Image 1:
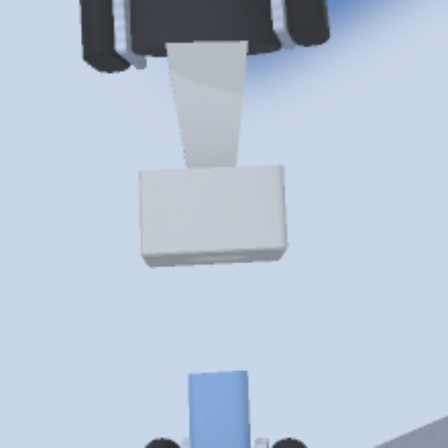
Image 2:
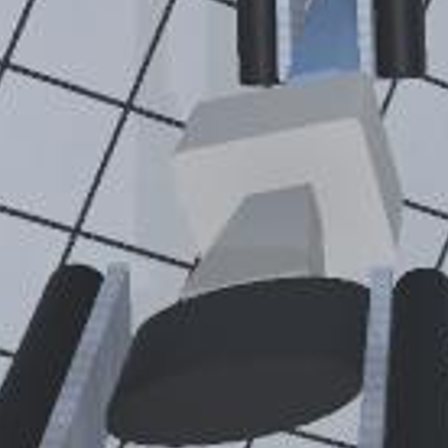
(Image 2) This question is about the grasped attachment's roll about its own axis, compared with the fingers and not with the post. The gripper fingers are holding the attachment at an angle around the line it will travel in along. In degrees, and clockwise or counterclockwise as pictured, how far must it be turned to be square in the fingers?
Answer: 14 degrees, clockwise
